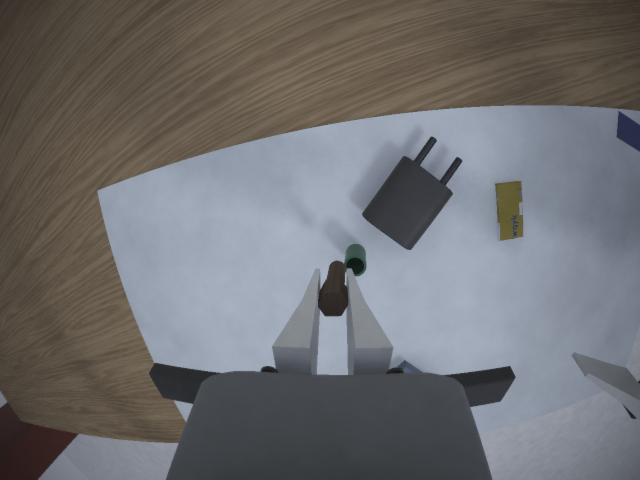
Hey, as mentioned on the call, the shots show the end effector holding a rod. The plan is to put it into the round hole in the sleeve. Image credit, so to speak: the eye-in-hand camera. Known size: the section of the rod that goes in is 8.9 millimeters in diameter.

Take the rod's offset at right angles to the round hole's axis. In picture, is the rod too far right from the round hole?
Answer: No
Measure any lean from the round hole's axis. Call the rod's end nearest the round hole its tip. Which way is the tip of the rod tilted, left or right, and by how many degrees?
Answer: Left, 2 degrees
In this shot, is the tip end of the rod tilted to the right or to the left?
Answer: It's tilted to the left.
